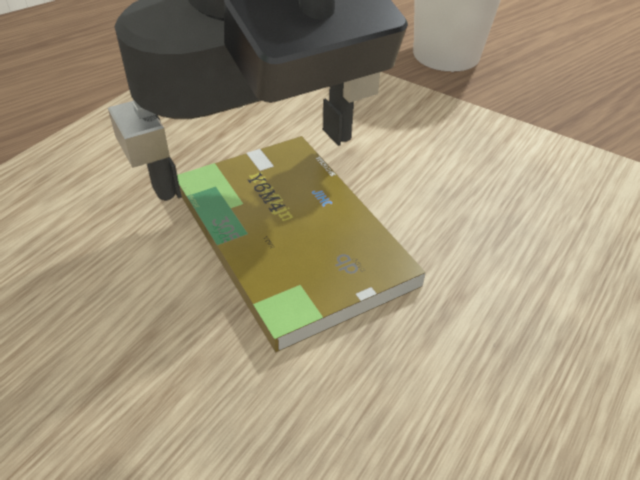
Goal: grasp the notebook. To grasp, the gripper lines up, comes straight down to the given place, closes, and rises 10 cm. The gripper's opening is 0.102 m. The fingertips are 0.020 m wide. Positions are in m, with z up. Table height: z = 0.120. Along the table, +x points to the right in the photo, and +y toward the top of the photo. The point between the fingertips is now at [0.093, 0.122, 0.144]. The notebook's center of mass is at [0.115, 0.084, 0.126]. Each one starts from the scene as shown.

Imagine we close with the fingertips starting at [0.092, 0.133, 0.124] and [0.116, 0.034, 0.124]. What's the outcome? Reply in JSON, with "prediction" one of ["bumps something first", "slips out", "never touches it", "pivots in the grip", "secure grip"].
{"prediction": "bumps something first"}

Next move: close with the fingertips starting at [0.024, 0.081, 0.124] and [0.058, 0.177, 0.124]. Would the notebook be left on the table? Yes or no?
Yes

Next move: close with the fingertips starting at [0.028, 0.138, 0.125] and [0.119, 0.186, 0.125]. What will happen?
The fingers miss it, and close on air.

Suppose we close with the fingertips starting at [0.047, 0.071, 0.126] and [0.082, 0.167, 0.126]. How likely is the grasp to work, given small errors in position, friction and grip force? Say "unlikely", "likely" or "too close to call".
unlikely

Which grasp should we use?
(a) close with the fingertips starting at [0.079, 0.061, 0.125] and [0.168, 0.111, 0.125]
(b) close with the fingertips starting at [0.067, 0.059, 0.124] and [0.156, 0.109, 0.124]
(b)

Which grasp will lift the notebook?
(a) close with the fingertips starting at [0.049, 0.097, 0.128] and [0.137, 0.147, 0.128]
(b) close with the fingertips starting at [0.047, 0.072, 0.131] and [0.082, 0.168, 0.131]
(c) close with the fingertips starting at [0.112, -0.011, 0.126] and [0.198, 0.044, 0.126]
(a)
